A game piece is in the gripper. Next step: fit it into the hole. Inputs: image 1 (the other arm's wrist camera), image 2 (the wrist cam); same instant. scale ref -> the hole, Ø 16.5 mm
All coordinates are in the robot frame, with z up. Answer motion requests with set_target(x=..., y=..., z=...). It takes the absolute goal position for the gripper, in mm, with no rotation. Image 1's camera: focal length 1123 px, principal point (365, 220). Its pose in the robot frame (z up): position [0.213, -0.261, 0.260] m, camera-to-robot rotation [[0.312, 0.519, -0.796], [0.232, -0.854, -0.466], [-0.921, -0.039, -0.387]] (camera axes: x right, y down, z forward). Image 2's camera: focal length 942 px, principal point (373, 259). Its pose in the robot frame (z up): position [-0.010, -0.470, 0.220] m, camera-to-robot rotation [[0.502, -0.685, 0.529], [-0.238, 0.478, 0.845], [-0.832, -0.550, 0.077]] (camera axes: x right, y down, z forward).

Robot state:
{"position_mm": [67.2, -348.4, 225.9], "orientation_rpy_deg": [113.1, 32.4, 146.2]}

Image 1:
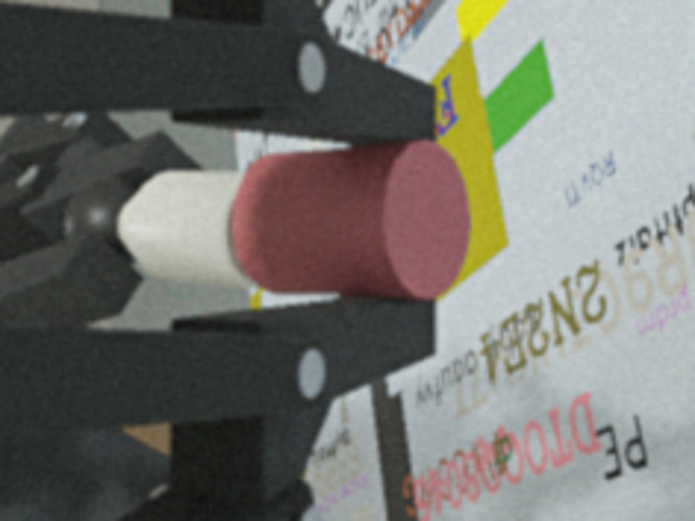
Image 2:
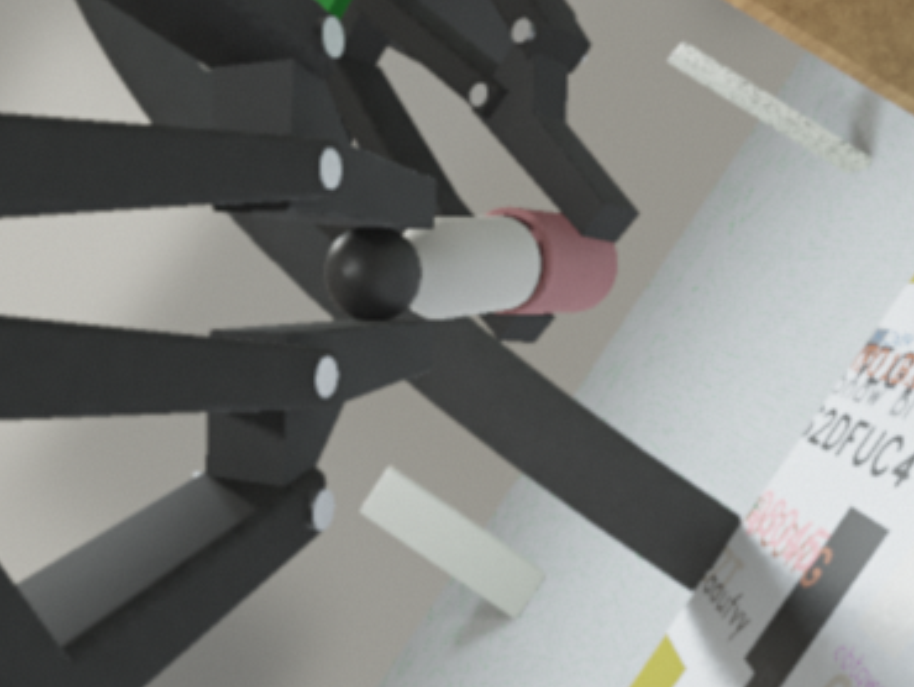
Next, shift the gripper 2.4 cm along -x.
set_target(x=43.2, y=-348.4, z=225.9)
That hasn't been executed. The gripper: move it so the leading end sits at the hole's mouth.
set_target(x=70.3, y=-345.3, z=225.4)
